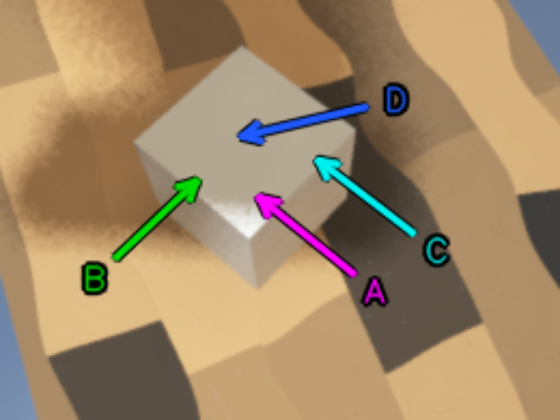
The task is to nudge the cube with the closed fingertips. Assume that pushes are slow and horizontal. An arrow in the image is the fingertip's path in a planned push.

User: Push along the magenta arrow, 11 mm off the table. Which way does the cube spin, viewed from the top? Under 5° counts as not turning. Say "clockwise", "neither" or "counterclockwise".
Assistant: neither

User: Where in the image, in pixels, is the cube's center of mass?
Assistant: (249, 172)

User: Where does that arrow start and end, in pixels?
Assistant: From (353, 273) to (259, 197)
